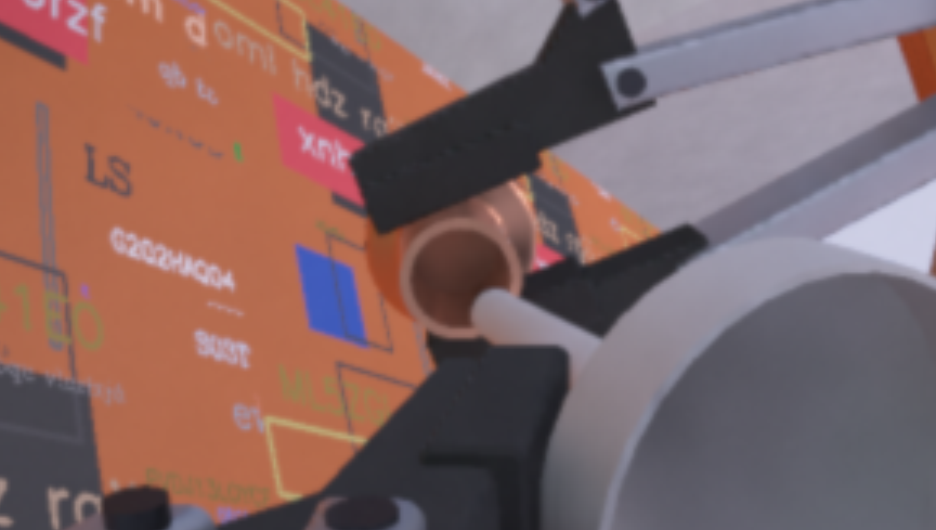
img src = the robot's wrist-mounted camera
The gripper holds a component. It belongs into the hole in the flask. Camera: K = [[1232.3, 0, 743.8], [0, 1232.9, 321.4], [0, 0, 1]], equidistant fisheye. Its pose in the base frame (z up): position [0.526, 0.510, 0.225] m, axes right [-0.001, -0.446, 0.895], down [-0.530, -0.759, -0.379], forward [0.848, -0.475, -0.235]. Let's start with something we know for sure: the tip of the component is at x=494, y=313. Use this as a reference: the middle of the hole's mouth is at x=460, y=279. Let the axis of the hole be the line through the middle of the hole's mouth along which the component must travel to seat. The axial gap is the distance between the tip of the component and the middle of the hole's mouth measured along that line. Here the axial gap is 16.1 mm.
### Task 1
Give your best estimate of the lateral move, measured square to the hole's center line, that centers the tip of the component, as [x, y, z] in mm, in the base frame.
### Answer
[-0.3, 3.1, -2.1]
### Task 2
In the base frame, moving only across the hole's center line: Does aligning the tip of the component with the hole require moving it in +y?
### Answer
yes
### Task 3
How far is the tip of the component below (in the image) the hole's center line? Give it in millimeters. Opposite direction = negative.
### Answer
2
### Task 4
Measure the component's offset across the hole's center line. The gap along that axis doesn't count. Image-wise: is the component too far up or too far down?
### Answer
Too far down
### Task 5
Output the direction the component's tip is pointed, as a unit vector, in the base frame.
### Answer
[0.81, 0.04, -0.59]
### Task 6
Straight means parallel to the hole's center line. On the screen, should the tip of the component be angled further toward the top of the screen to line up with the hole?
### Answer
No
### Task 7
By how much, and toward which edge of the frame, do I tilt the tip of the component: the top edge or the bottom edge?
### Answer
3° toward the bottom edge
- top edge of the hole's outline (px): x=458, y=228
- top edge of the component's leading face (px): x=493, y=289
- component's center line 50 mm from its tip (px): x=695, y=437
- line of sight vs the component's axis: 26°
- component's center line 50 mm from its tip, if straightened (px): x=540, y=434
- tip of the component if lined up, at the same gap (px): x=467, y=302
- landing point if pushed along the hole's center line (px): x=485, y=288
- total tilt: 17°
